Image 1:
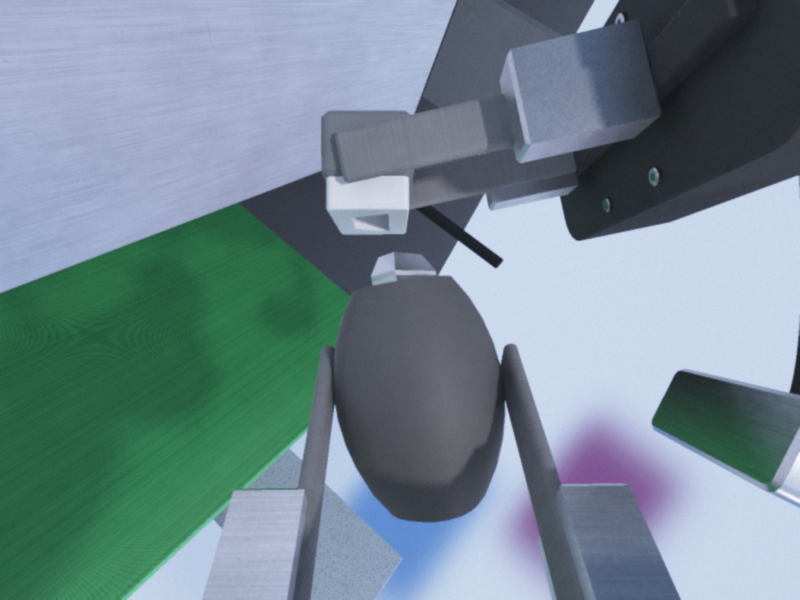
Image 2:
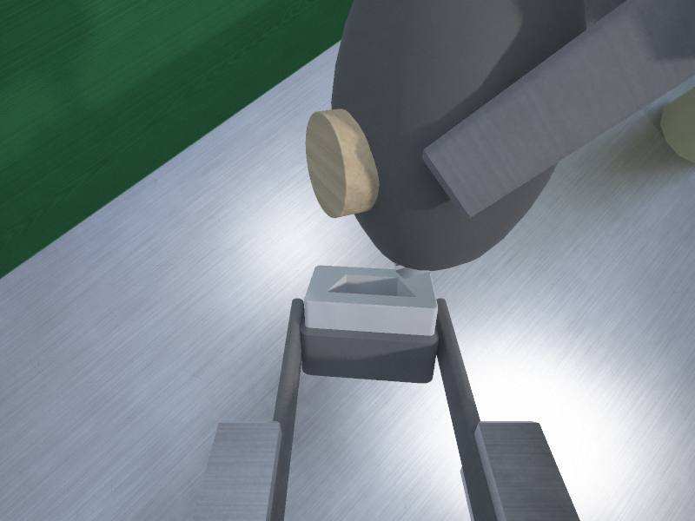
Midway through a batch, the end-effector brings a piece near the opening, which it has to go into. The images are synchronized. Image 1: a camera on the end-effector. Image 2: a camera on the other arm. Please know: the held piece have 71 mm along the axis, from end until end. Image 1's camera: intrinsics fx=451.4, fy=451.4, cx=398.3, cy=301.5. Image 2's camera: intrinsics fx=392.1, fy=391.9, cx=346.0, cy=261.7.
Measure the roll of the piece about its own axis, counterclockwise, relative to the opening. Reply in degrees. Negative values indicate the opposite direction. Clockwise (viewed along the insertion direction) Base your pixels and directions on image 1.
30
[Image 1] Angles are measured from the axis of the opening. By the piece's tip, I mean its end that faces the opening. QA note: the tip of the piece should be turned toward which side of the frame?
Right
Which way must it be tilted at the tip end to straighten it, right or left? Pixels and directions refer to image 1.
right
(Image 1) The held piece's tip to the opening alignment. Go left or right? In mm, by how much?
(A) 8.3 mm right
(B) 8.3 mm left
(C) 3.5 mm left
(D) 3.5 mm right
B
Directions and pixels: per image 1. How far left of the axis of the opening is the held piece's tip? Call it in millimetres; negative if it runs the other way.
-8.3
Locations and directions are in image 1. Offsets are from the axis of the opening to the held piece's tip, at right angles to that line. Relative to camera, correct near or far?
Far
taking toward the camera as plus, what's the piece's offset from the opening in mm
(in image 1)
+14.5 mm
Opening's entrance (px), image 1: (371, 223)
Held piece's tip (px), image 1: (398, 255)
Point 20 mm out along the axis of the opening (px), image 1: (371, 284)
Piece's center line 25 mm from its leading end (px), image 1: (412, 339)
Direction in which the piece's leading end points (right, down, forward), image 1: [-0.16, -0.99, 0.03]
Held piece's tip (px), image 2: (423, 264)
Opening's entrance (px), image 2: (371, 284)
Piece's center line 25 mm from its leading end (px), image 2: (436, 180)
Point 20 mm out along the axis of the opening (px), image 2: (374, 225)
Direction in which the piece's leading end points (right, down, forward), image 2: [-0.01, 0.81, 0.58]
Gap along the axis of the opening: 12.6 mm
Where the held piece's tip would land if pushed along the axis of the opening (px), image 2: (419, 302)
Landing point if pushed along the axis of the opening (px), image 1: (397, 213)
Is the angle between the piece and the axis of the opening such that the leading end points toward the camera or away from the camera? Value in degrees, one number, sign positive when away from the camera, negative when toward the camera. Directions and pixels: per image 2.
9
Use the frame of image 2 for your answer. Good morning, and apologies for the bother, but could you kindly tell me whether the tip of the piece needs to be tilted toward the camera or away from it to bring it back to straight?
Toward
